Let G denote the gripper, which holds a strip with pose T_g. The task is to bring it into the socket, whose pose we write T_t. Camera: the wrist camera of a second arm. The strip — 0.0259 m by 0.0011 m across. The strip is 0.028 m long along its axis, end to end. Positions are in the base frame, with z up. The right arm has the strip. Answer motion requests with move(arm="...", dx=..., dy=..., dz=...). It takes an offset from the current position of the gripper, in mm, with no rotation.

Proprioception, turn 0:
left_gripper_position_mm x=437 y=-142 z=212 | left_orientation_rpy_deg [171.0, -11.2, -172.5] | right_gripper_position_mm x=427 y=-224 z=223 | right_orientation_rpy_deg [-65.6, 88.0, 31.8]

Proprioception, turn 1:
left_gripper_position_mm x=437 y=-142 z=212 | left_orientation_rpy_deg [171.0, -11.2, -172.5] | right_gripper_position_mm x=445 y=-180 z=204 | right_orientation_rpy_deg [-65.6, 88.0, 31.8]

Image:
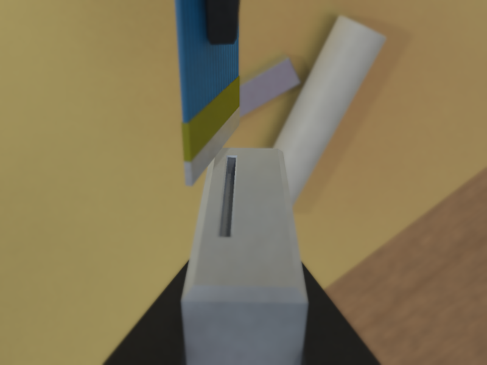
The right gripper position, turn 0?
x=427 y=-224 z=223
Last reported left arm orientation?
[171.0, -11.2, -172.5]
